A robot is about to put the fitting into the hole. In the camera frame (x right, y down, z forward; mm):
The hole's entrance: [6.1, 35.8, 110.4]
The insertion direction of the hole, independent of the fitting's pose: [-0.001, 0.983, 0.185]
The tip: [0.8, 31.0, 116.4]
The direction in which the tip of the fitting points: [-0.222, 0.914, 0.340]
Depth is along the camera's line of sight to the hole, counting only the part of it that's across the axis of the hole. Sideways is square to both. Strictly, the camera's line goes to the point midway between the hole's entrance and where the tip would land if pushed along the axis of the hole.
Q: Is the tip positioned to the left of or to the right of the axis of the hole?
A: Left
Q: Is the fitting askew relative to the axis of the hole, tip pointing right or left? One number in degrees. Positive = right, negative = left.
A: -13
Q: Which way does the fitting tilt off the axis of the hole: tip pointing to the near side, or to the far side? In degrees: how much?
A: 9° to the far side
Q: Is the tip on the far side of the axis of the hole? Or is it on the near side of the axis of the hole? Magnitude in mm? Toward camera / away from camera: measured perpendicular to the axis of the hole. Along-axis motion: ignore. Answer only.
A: 6.6 mm to the far side
